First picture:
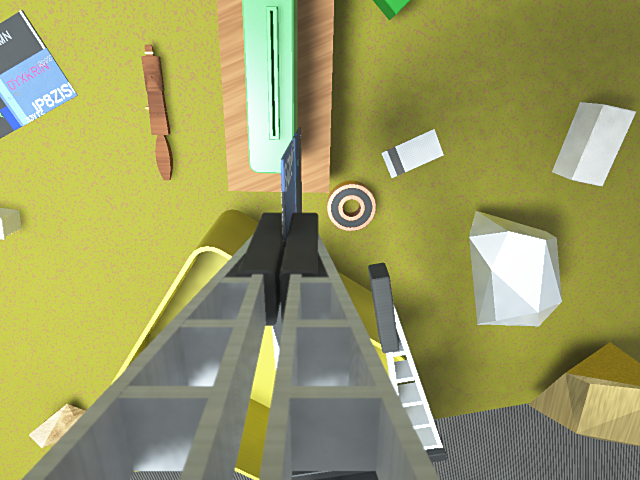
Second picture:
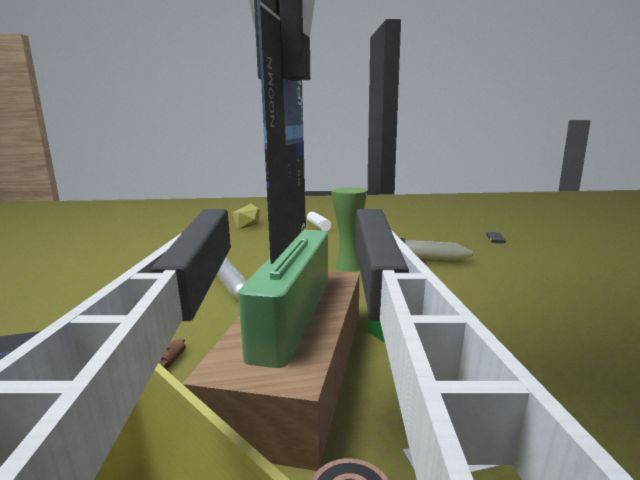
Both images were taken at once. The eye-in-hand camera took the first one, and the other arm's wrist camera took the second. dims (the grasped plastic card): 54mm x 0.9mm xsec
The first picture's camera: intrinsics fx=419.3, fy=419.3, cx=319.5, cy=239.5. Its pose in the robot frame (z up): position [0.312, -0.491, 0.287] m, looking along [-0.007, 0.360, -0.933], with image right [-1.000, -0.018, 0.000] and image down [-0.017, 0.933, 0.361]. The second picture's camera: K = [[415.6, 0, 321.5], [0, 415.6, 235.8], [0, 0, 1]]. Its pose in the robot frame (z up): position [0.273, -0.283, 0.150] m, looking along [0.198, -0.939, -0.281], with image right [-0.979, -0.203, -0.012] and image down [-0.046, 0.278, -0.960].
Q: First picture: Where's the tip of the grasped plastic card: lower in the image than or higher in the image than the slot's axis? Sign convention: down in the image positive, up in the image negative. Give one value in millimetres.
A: 47.5
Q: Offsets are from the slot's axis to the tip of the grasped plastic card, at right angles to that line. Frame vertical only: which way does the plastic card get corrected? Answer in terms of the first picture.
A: Toward the top
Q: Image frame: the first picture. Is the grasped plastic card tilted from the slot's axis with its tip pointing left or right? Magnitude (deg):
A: 0°
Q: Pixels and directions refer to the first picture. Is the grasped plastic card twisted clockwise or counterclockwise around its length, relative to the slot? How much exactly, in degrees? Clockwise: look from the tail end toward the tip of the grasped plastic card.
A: Counterclockwise, 1°
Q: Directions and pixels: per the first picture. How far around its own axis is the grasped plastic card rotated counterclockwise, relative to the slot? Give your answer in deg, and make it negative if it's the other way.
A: 1
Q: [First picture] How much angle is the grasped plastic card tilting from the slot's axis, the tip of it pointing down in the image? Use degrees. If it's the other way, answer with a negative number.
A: 1
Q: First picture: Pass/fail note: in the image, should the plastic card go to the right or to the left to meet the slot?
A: To the left
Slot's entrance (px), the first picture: (272, 76)
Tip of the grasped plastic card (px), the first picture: (300, 187)
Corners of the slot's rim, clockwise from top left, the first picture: (270, 13), (272, 13), (275, 133), (272, 133)
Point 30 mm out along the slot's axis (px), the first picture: (265, 76)
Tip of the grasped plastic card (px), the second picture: (290, 243)
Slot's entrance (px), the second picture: (290, 253)
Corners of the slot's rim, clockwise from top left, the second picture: (301, 239), (303, 240), (277, 270), (275, 270)
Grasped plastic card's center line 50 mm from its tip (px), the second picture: (286, 120)
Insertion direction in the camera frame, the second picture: [0.01, 0.96, 0.28]
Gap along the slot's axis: 21.1 mm
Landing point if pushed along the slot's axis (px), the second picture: (292, 289)
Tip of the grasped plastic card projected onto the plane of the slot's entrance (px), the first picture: (302, 177)
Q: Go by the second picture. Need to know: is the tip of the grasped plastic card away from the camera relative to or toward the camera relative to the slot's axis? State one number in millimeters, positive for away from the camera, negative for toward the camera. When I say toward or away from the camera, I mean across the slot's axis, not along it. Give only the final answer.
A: -49.3
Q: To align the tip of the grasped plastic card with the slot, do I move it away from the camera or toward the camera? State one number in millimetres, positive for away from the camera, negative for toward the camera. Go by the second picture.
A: 49.3
